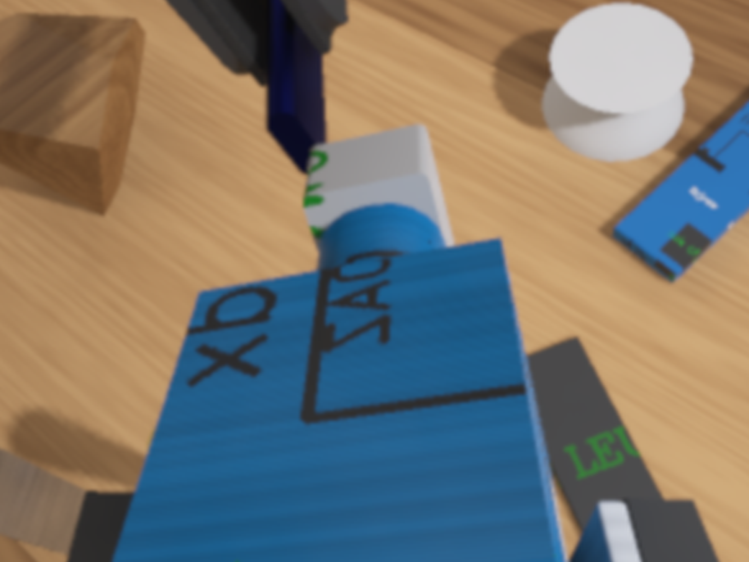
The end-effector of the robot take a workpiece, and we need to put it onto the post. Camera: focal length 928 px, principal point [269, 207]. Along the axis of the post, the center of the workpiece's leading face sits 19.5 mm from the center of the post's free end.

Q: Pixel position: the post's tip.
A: [297, 145]
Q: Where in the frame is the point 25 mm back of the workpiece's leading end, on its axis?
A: [384, 338]
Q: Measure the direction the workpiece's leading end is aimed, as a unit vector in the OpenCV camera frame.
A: [0.12, -0.51, 0.85]
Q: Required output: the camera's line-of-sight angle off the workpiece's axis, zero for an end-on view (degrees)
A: 31.0
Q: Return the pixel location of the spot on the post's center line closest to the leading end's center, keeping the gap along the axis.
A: [299, 246]
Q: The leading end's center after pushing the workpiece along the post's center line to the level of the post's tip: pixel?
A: [376, 112]
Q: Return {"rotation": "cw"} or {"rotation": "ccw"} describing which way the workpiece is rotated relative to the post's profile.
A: {"rotation": "cw"}
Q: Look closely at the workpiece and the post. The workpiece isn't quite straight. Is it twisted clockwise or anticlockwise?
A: clockwise
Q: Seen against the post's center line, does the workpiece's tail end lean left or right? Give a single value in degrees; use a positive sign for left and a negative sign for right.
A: 5.1
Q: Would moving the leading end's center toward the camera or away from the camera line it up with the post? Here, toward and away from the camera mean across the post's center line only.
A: away
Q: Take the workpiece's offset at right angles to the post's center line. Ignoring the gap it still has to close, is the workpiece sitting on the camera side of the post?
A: Yes
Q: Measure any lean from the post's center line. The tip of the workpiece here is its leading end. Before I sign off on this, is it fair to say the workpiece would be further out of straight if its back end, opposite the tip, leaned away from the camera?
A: No
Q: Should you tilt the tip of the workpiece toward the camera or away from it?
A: toward
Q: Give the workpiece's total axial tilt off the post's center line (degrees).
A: 16.9
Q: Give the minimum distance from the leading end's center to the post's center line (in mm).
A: 12.7
